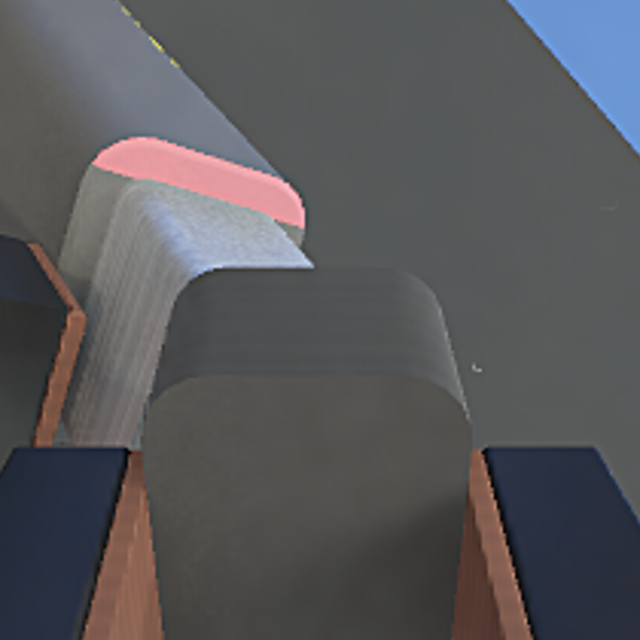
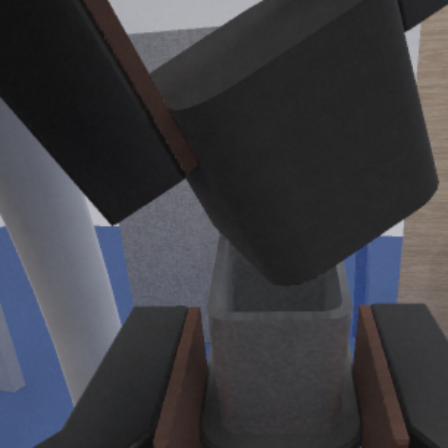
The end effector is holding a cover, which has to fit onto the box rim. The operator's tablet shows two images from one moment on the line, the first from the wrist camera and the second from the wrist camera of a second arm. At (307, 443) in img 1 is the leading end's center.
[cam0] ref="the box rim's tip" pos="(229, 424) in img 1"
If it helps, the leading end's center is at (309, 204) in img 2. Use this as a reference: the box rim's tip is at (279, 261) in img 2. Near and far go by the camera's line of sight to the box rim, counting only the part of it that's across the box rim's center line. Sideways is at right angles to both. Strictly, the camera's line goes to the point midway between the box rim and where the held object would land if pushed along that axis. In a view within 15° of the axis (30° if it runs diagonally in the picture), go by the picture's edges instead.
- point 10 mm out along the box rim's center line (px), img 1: (270, 490)
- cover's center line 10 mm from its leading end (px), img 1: (307, 506)
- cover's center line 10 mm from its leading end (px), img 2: (276, 128)
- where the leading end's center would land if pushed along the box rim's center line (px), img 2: (308, 250)
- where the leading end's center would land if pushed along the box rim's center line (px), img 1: (279, 403)

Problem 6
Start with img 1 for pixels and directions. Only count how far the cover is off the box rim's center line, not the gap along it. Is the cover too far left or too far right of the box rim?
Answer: right

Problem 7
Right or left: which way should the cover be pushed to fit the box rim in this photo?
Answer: It should be pushed to the left.

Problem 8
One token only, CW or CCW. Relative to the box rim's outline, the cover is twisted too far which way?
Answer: CCW

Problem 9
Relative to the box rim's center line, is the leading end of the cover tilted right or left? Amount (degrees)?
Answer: 16.9° right

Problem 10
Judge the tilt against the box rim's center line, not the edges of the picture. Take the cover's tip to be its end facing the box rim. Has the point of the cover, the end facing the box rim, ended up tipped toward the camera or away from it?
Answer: Away from it
